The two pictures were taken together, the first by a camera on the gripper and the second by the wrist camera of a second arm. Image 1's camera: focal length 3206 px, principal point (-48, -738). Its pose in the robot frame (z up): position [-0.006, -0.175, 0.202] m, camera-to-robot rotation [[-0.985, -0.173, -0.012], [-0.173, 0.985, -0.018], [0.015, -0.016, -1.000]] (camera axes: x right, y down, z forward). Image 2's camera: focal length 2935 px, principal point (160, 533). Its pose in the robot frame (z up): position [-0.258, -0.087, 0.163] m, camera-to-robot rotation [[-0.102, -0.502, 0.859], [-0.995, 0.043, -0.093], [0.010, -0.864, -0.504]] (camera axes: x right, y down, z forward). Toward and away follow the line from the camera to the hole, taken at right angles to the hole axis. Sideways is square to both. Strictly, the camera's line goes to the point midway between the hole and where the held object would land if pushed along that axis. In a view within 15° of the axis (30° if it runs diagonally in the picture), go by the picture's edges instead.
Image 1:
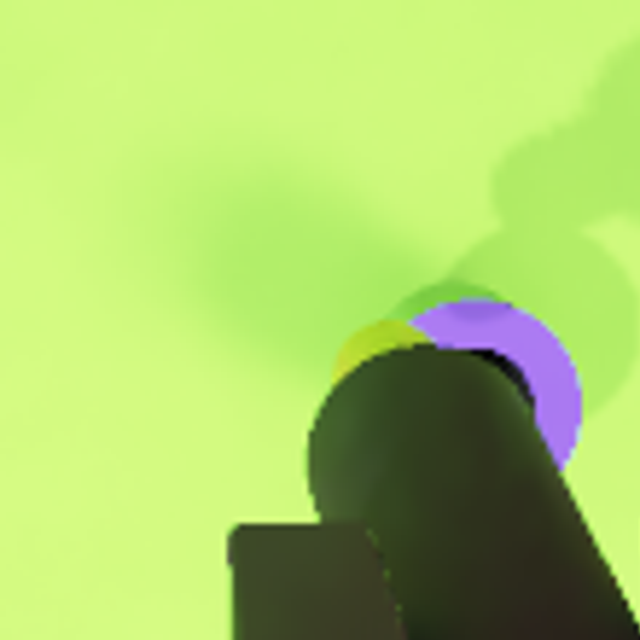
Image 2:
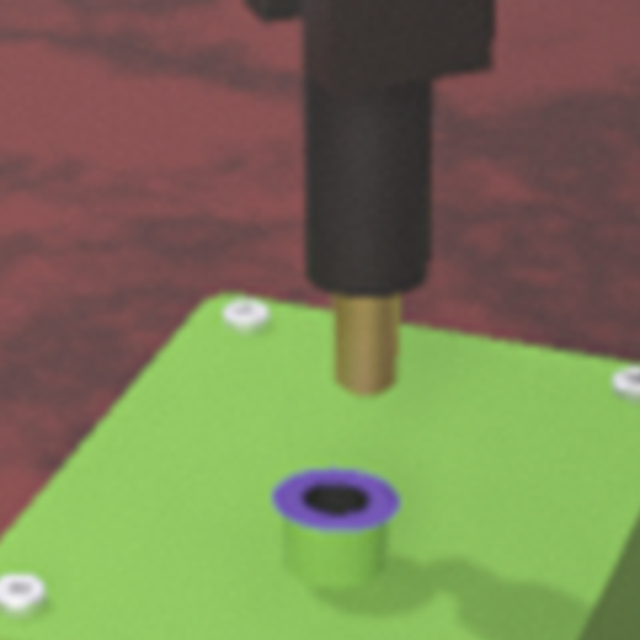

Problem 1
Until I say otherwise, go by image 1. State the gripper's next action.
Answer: Swing the held part's tail end 2 degrees toward the viewer, pivoting on its tip. Move the held part 3.1 mm to the right and 6.3 mm away from the viewer. Then slide it straight in.
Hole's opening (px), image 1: (475, 407)
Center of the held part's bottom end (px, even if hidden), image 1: (386, 370)
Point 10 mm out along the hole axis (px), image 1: (512, 479)
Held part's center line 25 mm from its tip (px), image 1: (479, 599)
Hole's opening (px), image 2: (336, 499)
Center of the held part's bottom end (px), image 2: (366, 387)
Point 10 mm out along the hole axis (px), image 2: (340, 395)
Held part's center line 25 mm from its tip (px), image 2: (368, 115)
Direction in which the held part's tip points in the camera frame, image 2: [0.03, 0.86, 0.51]
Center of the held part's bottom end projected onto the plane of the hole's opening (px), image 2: (362, 462)
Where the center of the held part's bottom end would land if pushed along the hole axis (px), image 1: (364, 322)
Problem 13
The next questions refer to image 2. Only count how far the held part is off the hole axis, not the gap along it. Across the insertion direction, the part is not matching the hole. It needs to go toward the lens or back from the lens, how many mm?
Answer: Toward the lens, 6.7 mm.
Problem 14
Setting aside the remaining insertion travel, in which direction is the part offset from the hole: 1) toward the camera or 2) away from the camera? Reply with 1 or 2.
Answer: 2
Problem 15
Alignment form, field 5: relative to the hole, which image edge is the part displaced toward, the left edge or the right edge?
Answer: Right edge
